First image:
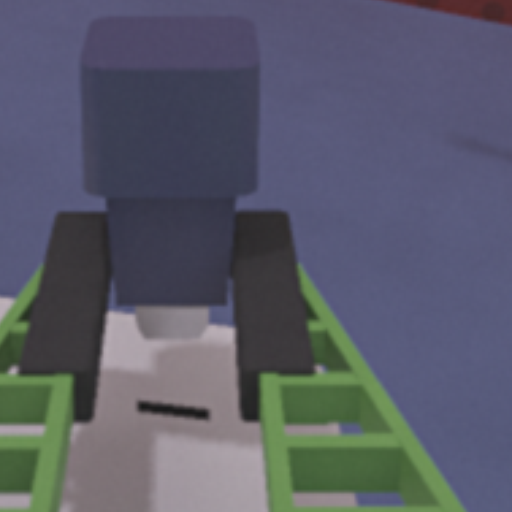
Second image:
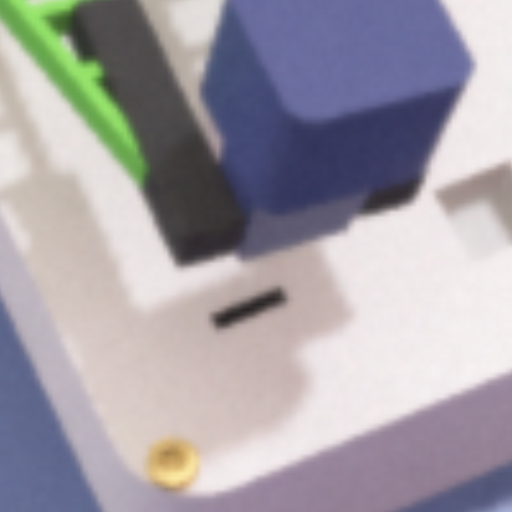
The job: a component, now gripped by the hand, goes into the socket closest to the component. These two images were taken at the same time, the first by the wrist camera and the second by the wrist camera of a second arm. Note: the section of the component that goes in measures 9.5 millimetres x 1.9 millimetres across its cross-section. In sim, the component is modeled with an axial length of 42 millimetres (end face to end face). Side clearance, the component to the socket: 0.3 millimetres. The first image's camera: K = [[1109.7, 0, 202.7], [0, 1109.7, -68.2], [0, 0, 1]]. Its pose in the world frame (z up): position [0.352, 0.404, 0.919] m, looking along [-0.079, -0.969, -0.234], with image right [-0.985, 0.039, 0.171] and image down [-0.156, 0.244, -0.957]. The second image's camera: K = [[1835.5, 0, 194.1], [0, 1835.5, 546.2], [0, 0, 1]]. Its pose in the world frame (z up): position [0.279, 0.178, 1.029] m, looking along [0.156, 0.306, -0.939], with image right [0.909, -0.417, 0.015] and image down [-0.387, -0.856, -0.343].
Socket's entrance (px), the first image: (173, 410)
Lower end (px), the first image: (172, 336)
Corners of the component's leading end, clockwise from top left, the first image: (144, 332), (199, 332), (199, 339), (144, 339)
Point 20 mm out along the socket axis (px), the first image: (198, 281)
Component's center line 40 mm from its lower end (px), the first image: (171, 54)
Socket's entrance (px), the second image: (249, 308)
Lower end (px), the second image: (267, 251)
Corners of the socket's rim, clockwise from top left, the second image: (208, 315), (280, 286), (289, 302), (217, 331)
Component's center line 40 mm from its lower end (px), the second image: (347, 37)
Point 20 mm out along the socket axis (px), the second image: (256, 229)
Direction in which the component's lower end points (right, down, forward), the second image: [-0.17, 0.40, 0.90]
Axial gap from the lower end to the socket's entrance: 12 mm
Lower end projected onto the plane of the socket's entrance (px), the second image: (262, 297)
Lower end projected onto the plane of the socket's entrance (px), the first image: (157, 411)
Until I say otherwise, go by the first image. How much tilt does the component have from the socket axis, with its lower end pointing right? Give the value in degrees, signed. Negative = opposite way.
+10
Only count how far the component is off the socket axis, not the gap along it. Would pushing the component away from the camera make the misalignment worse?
No
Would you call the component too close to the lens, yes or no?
Yes
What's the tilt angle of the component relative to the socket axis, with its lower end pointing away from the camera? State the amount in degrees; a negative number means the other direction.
+1
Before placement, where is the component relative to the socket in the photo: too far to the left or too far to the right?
It's too far to the left.
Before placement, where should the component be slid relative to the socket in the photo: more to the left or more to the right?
It should be slid more to the right.
